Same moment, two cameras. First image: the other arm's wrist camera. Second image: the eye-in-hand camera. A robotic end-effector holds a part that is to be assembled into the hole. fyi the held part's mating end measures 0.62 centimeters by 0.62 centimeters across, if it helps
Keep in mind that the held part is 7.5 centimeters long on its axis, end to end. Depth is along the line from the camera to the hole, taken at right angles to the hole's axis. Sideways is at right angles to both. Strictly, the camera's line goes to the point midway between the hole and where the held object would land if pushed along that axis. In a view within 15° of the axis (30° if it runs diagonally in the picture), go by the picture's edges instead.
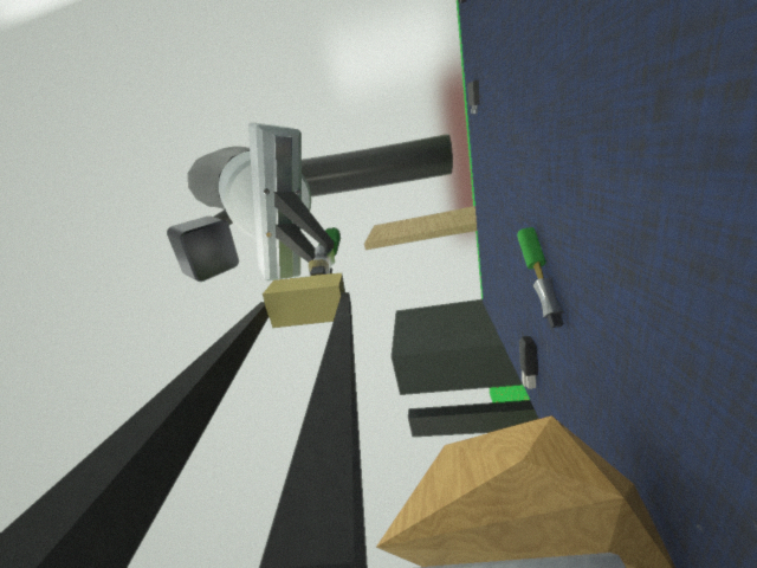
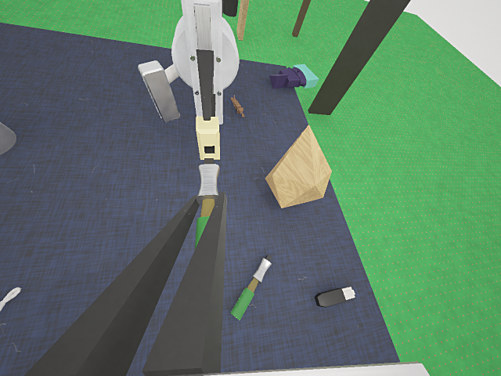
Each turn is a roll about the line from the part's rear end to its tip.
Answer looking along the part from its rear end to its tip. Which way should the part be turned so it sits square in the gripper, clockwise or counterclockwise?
counterclockwise
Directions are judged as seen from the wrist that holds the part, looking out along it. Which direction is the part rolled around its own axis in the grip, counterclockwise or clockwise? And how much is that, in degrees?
12° clockwise
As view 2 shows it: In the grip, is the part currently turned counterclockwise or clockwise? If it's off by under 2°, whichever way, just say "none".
clockwise
